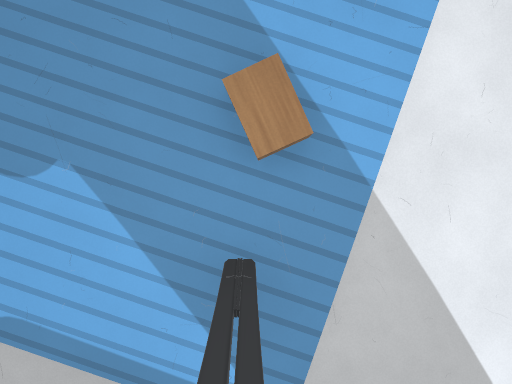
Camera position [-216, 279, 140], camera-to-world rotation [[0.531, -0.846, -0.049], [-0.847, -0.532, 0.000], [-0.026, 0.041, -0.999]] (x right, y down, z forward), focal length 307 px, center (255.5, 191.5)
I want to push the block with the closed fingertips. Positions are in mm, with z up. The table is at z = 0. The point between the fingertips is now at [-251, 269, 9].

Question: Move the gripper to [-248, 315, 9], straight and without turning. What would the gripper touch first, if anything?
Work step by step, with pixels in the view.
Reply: Path of the gripper's tip: [240, 262] to [154, 199]
Height above the table: 9 mm to 9 mm
Nothing is in the way.
Answer: Nothing

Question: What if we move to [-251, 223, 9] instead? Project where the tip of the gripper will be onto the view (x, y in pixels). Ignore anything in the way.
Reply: [329, 318]

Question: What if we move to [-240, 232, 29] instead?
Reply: [337, 305]

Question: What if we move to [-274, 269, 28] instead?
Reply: [204, 327]
